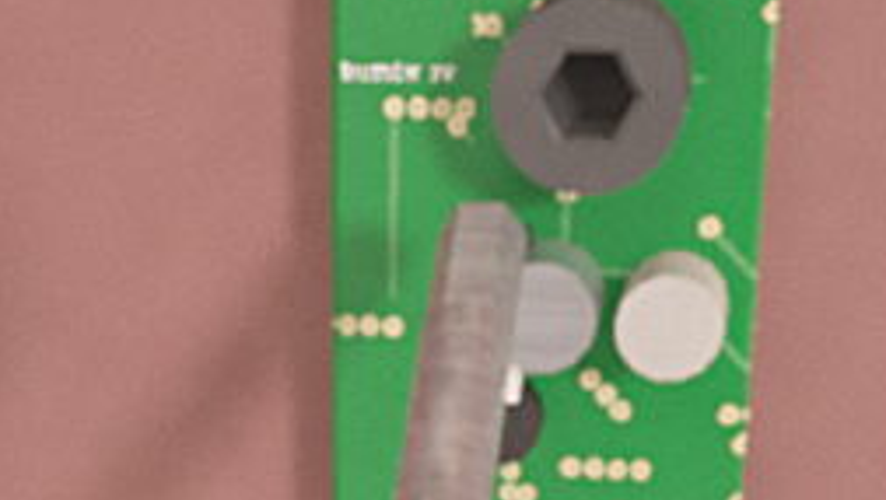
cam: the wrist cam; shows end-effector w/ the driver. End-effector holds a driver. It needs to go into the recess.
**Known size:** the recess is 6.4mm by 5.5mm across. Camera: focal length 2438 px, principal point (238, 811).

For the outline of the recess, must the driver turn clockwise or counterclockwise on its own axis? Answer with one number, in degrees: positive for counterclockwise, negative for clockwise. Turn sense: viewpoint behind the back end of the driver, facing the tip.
0
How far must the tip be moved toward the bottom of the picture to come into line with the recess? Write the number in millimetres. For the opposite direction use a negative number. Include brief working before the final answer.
Tip at (484, 229), recess at (587, 97)
Gap along the axis ≈ 5.2 mm
Pushed straight in, it lands at (493, 212)
Its miss has a component of 118.7 px toward the bottom of the picture
Scale that way ≈ 15.12 px/mm
Offset = 118.7 / 15.12 = 7.9 mm
So: -7.9
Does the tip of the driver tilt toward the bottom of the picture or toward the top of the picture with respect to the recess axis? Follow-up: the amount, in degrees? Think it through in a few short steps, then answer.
Tip at (484, 229)
20 mm back along its center line: (451, 445)
If it were straight, that would be at (442, 303)
The difference has a component of 152.2 px toward the bottom of the picture
At about 16.17 px/mm, that's 152.2 / 16.17 = 9.4 mm
Its back end leans asin(9.4 / 20) = 28° that way, so its tip points toward the top of the picture
So: Up, 28°
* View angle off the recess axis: 11°
